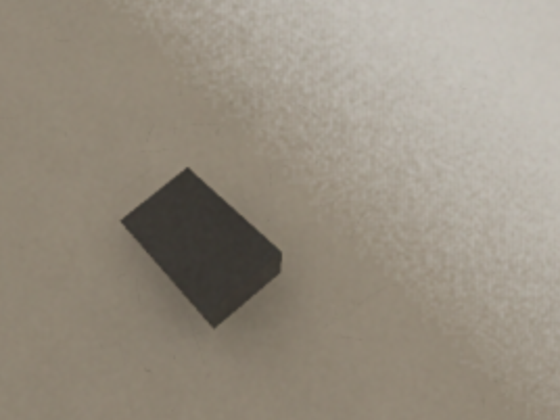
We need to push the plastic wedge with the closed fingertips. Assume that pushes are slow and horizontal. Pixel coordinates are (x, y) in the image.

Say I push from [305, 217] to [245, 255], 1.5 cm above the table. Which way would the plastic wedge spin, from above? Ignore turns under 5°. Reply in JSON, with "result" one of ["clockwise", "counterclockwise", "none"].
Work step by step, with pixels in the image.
In the image, it goes mostly left.
The center of mass is at [211, 254].
The push's line passes below the center of mass.
Pushing left, below the center of mass, turns it clockwise.
Answer: {"result": "clockwise"}
